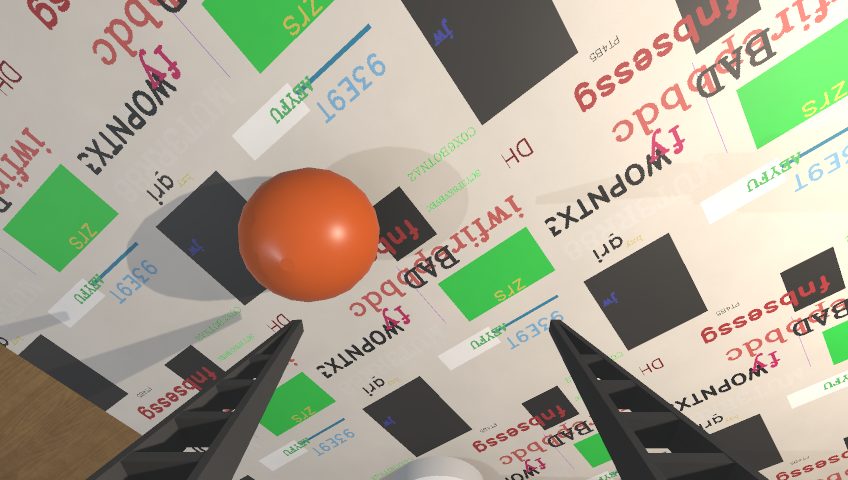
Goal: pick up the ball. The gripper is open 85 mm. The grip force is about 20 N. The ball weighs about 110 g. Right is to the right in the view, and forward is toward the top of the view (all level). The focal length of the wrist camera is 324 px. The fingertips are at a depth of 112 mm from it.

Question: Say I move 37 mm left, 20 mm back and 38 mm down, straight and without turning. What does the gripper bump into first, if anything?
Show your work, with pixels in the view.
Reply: Path of the gripper's tip: [426, 325] to [348, 311]
Height above the table: 106 mm to 68 mm
Nothing is in the way.
Answer: Nothing

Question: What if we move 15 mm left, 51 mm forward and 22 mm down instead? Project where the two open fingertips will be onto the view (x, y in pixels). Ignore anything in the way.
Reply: [261, 164] and [505, 163]

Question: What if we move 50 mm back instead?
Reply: [320, 427] and [531, 427]
